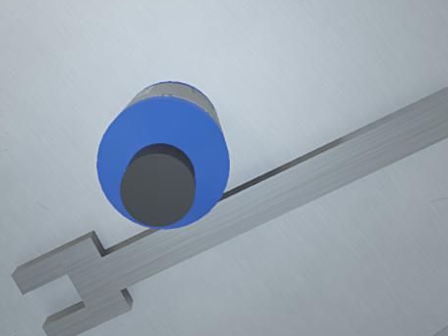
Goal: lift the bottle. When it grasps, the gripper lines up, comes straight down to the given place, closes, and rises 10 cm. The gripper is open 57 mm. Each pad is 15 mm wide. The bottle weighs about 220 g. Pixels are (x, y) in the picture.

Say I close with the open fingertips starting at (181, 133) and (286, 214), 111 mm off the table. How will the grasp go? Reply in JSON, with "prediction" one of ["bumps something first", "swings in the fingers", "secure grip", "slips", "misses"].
{"prediction": "bumps something first"}
